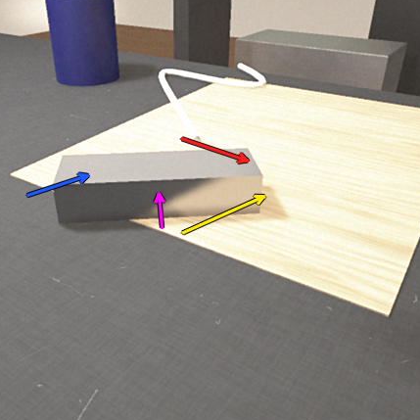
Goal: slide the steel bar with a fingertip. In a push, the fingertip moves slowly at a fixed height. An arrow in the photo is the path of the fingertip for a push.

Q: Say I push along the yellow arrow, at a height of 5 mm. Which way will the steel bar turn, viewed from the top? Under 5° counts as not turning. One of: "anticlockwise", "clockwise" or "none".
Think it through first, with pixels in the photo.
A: The push goes from (183, 232) to (263, 196).
In the photo, it goes mostly right.
The center of mass is at (158, 183). Projected to the push's height, it's at (158, 194).
The push's line passes below the center of mass.
Pushing right, below the center of mass, turns it counterclockwise.
Answer: anticlockwise
